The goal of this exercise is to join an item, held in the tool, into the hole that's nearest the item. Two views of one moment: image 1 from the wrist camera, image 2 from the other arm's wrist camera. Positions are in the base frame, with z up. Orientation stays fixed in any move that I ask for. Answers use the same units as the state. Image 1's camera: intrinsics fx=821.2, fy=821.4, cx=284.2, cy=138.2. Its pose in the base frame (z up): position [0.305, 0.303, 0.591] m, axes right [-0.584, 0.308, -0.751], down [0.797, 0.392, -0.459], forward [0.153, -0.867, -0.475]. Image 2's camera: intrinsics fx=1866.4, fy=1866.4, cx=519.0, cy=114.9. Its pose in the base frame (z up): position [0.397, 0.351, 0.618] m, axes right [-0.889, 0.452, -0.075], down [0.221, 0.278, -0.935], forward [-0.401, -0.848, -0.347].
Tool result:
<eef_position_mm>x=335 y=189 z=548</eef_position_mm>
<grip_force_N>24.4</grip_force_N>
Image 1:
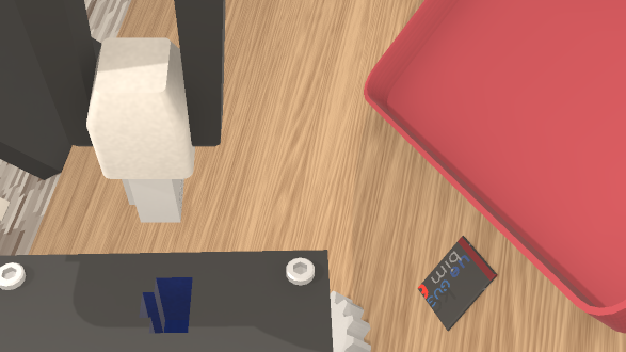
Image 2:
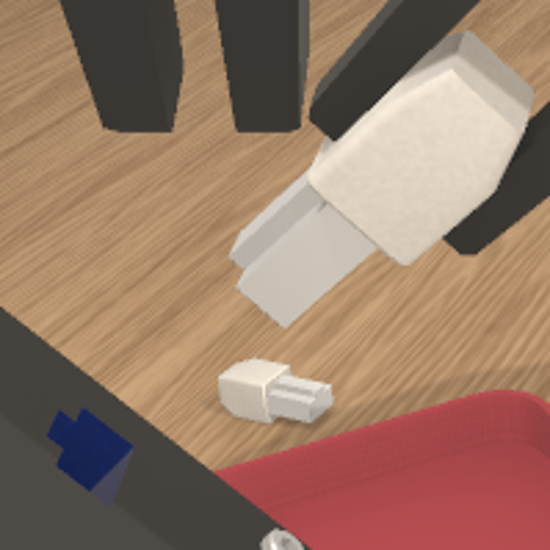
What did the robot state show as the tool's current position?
x=335 y=189 z=548

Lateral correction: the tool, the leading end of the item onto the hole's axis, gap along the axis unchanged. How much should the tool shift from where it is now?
x=3 y=4 z=1

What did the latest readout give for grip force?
24.4 N

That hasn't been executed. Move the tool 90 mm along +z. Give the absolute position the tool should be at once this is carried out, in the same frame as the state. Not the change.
x=335 y=189 z=638
